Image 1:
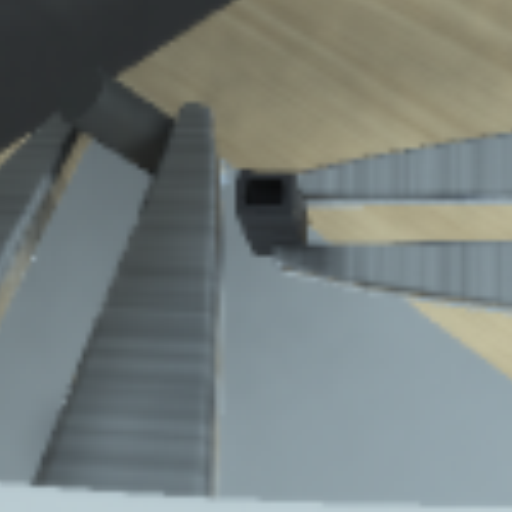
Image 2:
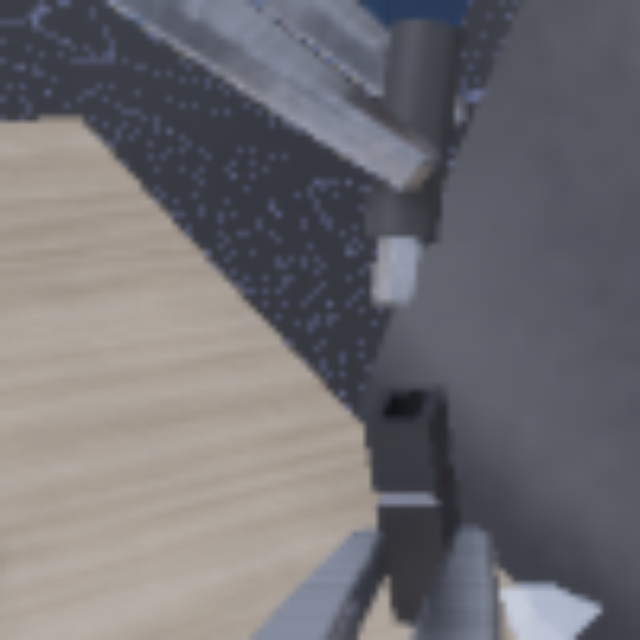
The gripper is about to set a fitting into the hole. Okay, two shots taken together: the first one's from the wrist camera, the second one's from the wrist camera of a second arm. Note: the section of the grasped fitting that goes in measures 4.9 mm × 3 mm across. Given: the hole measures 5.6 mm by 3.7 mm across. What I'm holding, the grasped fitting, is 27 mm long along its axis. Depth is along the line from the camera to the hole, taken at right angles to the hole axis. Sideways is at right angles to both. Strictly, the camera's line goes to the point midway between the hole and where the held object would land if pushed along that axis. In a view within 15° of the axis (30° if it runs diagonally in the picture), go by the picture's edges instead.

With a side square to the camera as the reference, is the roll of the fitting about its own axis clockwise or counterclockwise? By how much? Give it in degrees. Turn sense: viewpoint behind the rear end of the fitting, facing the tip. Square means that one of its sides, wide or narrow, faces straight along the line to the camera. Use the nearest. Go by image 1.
Can't tell exactly from this view: probably between 51 degrees clockwise and 15 degrees clockwise. I'd look again from closer, or from another side.
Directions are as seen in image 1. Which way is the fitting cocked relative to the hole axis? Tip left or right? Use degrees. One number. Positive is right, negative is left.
+23
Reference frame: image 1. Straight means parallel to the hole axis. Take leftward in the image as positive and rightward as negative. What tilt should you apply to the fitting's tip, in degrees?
23°
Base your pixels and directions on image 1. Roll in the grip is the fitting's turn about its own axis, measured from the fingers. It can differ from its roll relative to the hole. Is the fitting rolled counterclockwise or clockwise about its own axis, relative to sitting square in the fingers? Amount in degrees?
Hard to tell from this view: probably between 2 degrees counterclockwise and 36 degrees counterclockwise. I'd look again from closer, or from another side.
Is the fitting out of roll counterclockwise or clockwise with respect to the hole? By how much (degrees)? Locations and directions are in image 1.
Can't tell exactly from this view: probably between 20 degrees counterclockwise and 55 degrees counterclockwise. I'd look again from closer, or from another side.
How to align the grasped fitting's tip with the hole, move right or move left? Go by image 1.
Right
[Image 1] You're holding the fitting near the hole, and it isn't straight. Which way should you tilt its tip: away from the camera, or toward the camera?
away
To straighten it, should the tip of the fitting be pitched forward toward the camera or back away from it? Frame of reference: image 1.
The tip should be pitched back away from the camera.
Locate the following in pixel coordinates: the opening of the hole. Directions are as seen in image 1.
(264, 192)
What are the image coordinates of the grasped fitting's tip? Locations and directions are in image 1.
(217, 182)
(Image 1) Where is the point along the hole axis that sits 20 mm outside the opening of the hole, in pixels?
(246, 142)
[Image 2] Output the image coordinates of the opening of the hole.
(404, 405)
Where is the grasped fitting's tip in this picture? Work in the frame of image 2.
(392, 303)
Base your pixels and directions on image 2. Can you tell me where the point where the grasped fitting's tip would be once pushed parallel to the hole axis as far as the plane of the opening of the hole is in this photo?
(401, 380)
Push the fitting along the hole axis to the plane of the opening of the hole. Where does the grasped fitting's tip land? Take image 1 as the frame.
(226, 200)
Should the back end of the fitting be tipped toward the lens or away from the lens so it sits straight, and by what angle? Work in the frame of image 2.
Toward the lens, 27°
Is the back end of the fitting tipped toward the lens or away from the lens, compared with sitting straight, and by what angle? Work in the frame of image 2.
Away from the lens, 27°
